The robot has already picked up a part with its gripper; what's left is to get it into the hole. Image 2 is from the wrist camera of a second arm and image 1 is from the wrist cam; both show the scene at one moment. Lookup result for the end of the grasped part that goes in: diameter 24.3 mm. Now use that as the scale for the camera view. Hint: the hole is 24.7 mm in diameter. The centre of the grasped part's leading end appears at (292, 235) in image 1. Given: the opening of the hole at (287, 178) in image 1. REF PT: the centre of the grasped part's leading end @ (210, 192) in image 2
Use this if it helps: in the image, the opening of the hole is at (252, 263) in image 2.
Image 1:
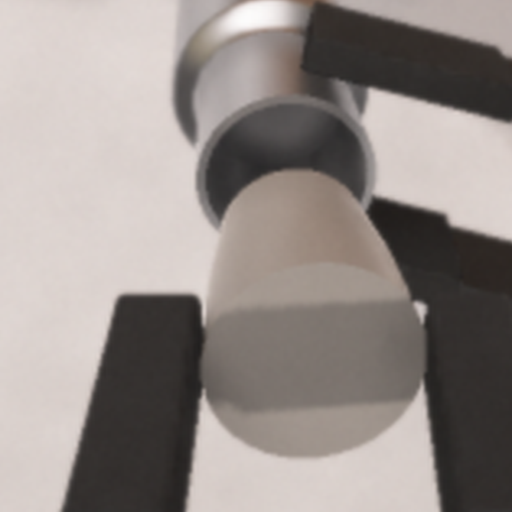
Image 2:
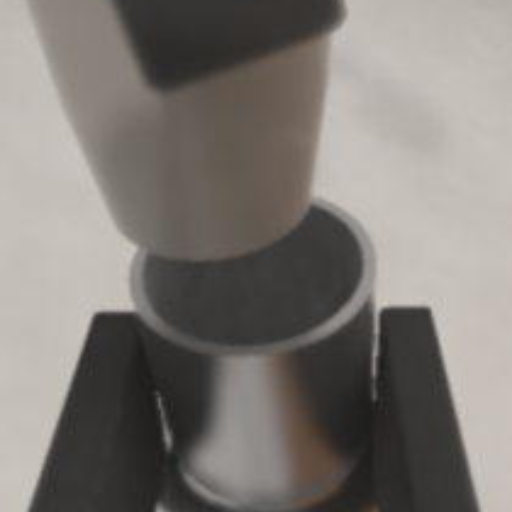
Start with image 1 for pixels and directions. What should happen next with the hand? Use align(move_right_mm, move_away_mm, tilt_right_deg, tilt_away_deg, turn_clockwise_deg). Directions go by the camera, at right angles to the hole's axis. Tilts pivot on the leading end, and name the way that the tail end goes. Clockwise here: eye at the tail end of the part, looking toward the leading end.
align(0.7, -3.2, 0, 1, 0)
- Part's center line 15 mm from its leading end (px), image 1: (304, 299)
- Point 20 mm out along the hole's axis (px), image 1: (301, 253)
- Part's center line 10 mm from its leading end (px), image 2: (199, 105)
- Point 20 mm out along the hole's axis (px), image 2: (232, 103)
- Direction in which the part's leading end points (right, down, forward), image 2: [0.04, 0.70, 0.71]
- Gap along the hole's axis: 10.4 mm
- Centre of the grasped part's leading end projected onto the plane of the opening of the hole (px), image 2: (223, 268)
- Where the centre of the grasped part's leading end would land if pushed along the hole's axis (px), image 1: (286, 197)
